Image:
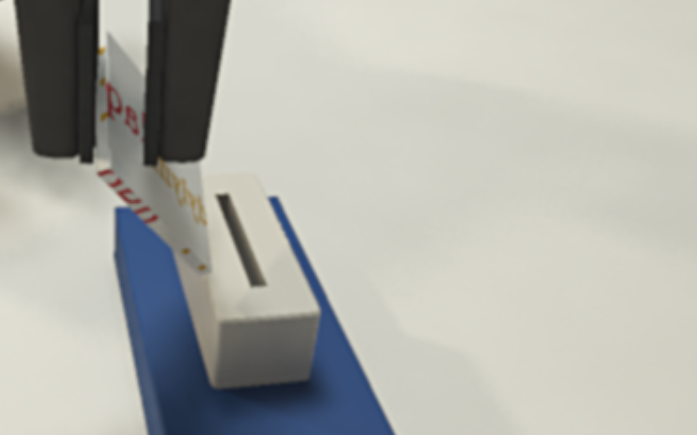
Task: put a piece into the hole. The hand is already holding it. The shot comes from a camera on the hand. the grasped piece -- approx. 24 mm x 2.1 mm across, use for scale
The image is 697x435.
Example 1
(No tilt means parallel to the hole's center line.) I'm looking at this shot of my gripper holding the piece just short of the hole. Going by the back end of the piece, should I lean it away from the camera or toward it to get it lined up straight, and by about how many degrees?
Away from the camera, 27°

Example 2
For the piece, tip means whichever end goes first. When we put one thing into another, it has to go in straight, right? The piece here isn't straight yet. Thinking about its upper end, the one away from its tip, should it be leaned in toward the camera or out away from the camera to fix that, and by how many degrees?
Out away from the camera, 27 degrees.

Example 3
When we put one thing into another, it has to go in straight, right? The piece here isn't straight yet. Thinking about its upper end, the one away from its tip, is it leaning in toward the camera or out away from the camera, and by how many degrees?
In toward the camera, 27 degrees.

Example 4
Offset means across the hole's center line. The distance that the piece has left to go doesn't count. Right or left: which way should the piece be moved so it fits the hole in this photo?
right

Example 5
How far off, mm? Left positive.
6.9 mm

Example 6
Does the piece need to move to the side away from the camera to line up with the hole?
Yes

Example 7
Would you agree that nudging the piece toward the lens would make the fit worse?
Yes

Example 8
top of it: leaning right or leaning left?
left

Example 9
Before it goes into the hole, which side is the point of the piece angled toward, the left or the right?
It's angled toward the right.

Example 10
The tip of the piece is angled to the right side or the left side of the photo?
It is angled to the right side.

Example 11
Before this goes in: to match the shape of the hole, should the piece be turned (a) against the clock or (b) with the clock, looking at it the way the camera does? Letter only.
a

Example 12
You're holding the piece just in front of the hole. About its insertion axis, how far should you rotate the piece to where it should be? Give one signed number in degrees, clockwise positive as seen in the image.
-11°

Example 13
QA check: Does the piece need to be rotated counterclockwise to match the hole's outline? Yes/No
Yes
